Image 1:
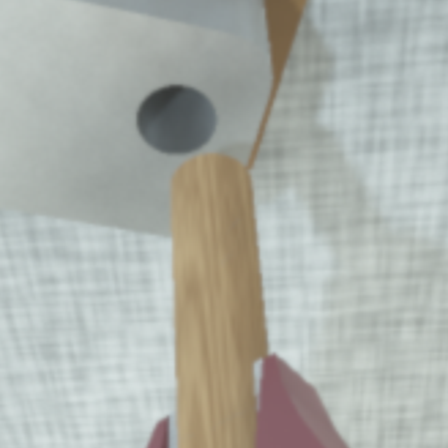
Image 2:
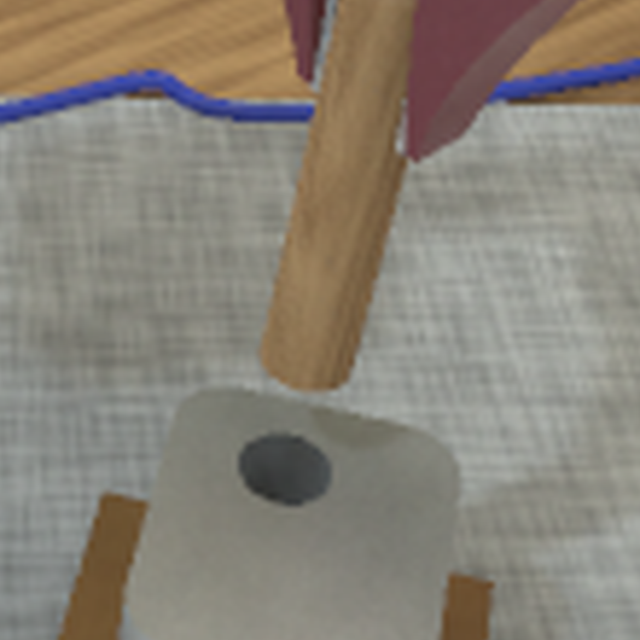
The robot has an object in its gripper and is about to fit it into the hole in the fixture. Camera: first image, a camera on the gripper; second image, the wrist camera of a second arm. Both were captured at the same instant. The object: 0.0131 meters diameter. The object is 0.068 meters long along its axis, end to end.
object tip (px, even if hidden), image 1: (211, 180)
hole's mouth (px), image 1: (176, 120)
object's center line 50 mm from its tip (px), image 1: (226, 420)
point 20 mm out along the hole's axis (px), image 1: (178, 194)
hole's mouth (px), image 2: (285, 468)
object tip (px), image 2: (304, 367)
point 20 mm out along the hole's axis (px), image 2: (305, 370)
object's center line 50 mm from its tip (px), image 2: (373, 85)
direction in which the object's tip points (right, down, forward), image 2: [-0.10, 0.77, 0.64]
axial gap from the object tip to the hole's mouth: 15.2 mm
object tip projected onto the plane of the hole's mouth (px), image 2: (288, 441)
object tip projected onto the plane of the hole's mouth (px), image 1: (208, 125)
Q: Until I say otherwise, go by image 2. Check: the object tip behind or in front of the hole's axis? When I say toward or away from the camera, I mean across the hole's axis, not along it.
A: behind
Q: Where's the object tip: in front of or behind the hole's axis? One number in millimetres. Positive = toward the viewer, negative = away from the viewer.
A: -5.3
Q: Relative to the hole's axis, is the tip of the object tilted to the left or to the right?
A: left
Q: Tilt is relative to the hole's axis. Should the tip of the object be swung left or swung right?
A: It should be swung right.
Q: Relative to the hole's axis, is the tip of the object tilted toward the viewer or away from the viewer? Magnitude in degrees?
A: toward, 1°
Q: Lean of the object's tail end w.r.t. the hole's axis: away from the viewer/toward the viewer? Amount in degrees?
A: away, 1°
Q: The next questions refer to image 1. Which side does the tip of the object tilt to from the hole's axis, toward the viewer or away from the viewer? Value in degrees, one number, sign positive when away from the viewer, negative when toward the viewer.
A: -2
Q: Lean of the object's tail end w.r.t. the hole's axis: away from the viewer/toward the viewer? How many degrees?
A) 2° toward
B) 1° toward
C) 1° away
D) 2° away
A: D
